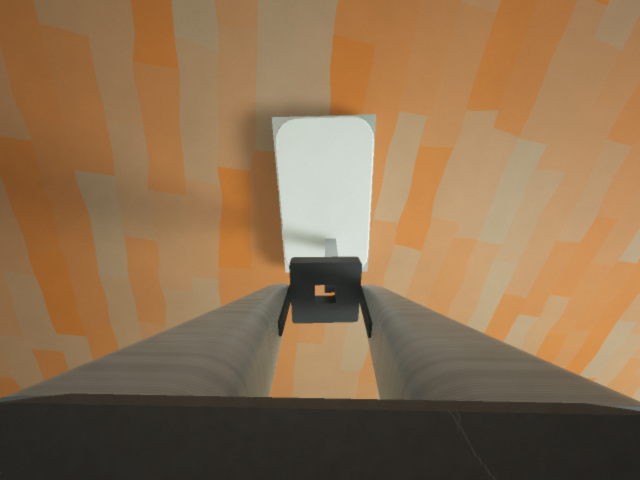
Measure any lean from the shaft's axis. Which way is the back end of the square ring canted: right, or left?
It's canted right.
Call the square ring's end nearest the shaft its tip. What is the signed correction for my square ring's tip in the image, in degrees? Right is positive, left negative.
3°
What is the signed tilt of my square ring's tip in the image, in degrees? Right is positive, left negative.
-3°
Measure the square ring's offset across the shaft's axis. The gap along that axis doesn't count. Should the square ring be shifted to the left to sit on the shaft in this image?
No
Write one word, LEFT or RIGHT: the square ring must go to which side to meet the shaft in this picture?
RIGHT
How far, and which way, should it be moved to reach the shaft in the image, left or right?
2.9 mm right
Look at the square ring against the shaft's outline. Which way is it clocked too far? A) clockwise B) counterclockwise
A
